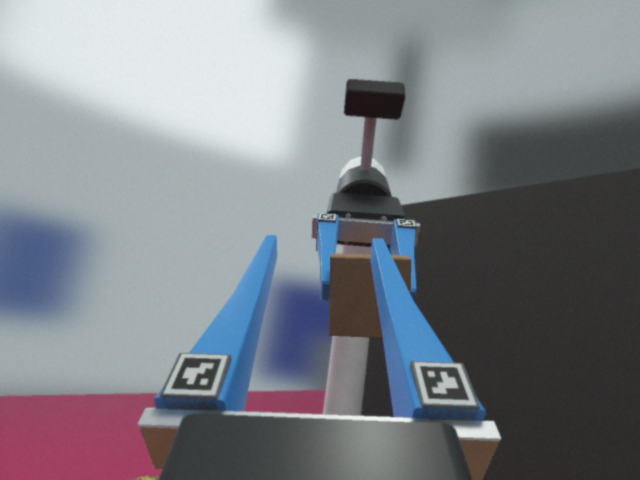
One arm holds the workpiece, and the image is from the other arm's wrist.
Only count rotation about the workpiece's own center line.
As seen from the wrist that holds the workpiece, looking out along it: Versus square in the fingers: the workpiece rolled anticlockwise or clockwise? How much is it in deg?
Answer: clockwise, 3°
